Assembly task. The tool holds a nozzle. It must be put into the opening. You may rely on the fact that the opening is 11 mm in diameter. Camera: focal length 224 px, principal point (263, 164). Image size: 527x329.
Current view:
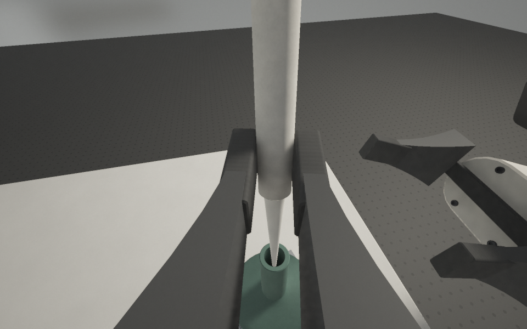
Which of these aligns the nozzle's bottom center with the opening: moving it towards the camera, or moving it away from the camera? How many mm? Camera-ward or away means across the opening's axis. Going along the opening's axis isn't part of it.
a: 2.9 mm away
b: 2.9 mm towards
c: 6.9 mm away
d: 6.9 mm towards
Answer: c
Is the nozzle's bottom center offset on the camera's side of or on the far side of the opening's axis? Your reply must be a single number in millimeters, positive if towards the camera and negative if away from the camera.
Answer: 6.9
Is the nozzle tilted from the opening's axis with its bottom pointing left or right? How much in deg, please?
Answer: Right, 0.4°
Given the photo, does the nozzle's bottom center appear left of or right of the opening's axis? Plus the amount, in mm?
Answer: Left, 0.1 mm
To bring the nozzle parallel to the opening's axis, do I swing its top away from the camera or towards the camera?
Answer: Towards
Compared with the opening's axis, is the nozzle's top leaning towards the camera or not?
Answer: No
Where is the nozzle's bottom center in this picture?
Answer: (274, 265)
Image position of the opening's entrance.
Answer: (274, 256)
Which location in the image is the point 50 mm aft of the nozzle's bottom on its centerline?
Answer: (274, 177)
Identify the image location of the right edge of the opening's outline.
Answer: (285, 256)
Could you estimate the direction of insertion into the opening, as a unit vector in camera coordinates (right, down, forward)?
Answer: [0.02, 0.73, 0.68]
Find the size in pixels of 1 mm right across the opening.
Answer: 1.9
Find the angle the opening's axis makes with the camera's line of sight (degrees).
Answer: 24.8°
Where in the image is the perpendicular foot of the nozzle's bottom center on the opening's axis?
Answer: (274, 251)
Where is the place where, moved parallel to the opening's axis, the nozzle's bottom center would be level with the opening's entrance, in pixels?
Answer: (274, 269)
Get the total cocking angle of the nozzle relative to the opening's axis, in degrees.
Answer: 13.5°
